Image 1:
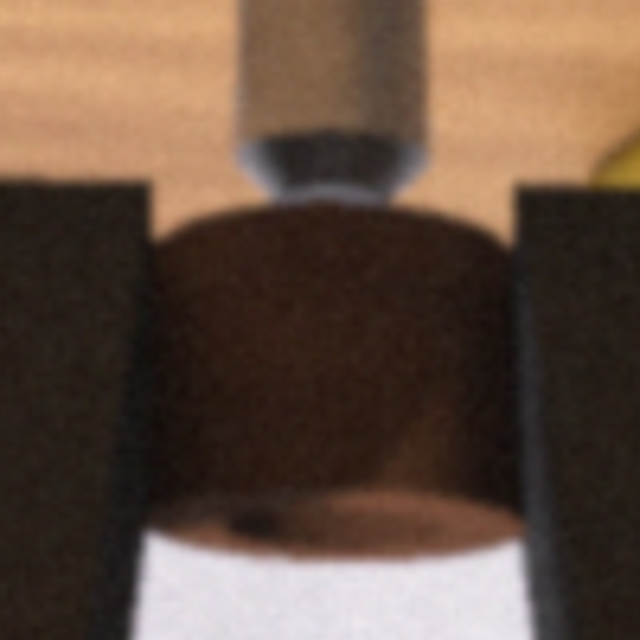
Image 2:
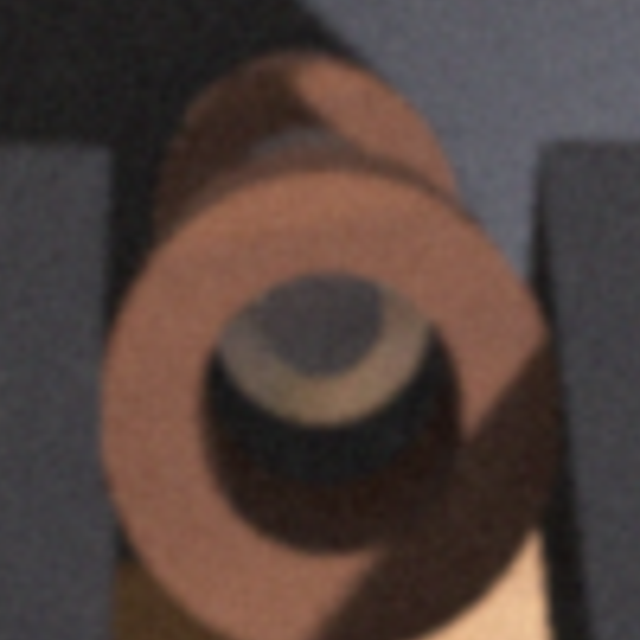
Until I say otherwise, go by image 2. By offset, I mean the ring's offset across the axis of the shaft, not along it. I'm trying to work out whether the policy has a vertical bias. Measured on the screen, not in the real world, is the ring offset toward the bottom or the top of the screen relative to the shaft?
Bottom
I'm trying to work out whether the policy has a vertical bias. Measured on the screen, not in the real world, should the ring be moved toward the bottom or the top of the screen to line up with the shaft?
Top
